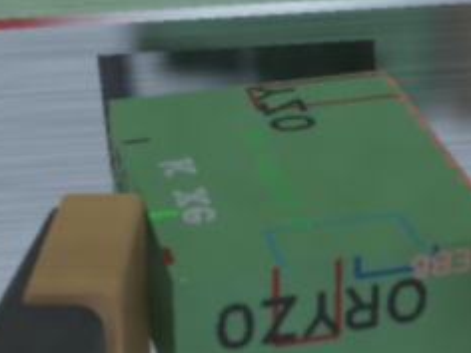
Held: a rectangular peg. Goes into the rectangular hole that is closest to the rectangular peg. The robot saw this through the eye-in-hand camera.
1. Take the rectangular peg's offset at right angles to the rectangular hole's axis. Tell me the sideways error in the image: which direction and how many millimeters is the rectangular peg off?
Right, 1.7 mm
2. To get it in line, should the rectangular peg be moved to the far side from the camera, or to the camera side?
To the camera side, 1.7 mm.
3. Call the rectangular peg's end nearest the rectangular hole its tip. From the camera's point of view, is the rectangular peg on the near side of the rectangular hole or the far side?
The far side.
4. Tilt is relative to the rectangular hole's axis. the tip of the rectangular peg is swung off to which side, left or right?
left
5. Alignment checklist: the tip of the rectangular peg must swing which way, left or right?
right
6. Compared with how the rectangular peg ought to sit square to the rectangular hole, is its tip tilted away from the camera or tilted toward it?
Toward it
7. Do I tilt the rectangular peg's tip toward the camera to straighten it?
No.
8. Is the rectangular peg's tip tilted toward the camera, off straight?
Yes.
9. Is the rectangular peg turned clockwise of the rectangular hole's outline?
Yes.
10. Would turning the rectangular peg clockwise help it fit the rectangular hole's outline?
No.
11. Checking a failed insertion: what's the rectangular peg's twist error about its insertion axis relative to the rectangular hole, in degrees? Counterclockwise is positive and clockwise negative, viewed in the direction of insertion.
-3°
